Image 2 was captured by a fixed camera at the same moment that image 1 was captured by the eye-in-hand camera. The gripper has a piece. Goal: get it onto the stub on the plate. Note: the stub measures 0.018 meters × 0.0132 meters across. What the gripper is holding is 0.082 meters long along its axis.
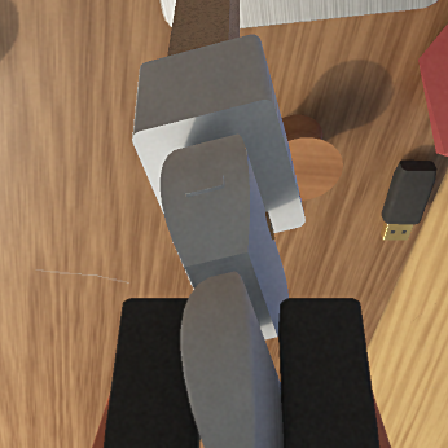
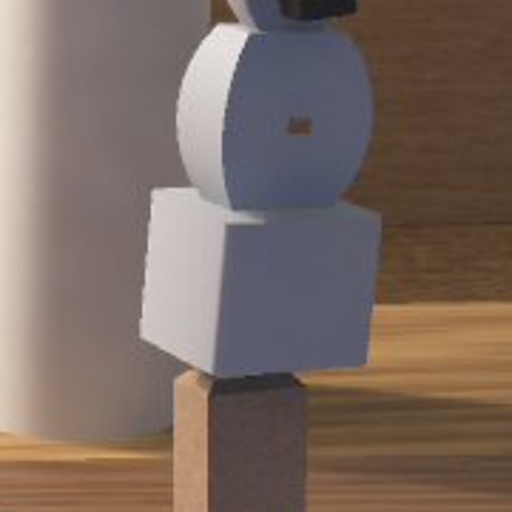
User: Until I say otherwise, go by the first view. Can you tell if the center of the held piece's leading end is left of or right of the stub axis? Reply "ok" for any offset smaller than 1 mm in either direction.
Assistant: right
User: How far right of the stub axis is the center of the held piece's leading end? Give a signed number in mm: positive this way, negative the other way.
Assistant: 3.1
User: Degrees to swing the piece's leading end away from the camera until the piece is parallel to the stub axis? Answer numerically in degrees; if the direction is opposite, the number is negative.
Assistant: -4.4
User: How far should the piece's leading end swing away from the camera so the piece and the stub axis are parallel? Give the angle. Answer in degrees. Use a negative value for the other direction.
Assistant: -4.4
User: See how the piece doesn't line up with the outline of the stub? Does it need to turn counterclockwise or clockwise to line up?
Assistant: clockwise
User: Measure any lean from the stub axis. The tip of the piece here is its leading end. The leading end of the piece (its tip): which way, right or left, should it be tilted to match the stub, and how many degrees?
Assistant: Right, 3.8°
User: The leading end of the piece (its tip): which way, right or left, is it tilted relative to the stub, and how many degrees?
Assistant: Left, 3.8°
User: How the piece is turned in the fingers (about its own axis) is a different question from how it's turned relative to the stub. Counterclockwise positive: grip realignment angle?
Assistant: -14.4°
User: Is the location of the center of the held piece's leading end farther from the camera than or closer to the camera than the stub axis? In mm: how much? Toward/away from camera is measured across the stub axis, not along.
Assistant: closer, 1.4 mm
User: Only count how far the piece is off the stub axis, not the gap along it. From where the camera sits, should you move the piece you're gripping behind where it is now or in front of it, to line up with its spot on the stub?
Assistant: Behind
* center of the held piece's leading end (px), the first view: (217, 108)
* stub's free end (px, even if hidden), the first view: (203, 102)
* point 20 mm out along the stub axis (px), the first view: (198, 163)
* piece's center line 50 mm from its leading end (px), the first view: (231, 286)
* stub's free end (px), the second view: (239, 371)
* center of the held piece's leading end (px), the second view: (252, 351)
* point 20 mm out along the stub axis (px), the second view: (240, 251)
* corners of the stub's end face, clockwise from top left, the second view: (189, 369), (265, 361), (290, 372), (213, 381)
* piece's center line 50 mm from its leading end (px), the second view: (281, 49)
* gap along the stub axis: 3.9 mm
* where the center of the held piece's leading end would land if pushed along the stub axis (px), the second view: (252, 374)
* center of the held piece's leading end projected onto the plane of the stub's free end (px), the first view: (217, 98)
